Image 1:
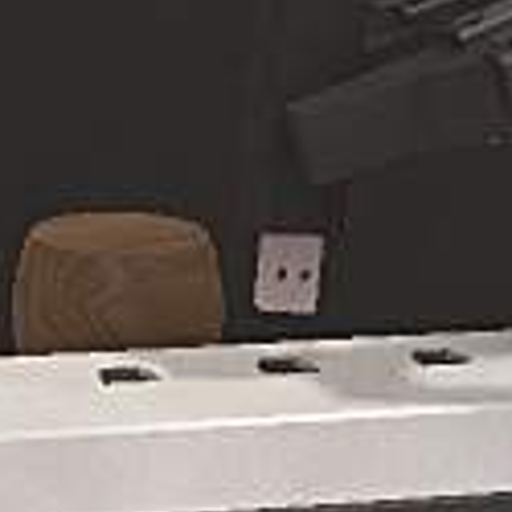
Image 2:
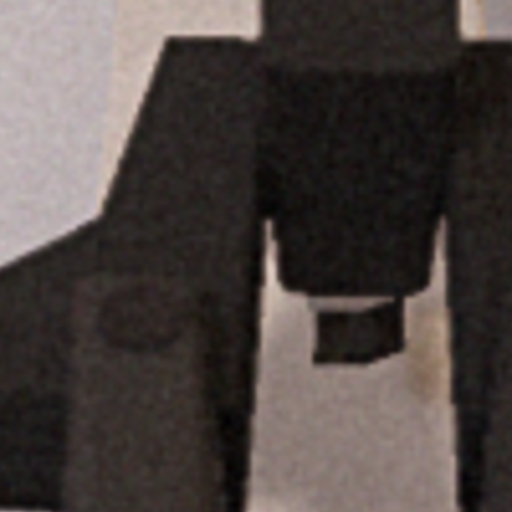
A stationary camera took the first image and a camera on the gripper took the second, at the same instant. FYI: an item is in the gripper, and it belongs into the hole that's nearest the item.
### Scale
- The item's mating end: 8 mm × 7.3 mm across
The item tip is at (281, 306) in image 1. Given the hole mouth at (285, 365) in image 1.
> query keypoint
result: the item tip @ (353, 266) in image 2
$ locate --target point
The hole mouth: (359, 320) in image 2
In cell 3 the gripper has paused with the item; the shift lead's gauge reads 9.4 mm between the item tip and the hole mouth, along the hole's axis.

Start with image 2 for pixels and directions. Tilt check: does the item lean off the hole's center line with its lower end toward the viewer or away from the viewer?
Away
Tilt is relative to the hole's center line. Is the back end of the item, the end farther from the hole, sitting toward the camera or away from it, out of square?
Toward the camera
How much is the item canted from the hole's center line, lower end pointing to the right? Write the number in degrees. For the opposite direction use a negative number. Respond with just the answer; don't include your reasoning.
-0.3
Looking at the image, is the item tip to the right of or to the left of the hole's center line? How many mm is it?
0.6 mm left
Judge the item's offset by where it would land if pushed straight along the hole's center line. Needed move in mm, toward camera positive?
1.1 mm
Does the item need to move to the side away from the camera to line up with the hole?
No
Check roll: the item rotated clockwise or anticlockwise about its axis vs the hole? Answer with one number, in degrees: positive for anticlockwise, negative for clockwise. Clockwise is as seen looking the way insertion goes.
-0.8
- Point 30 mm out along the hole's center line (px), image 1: (291, 169)
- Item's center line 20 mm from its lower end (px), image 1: (295, 174)
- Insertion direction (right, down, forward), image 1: [-0.02, 0.98, 0.19]
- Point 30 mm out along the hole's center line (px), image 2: (362, 162)
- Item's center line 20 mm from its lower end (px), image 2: (355, 172)
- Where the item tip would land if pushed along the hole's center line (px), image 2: (353, 309)
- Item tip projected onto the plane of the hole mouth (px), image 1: (279, 367)
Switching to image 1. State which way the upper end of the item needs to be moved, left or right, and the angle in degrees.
Left, 4.2 degrees
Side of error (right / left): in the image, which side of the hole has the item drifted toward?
Left
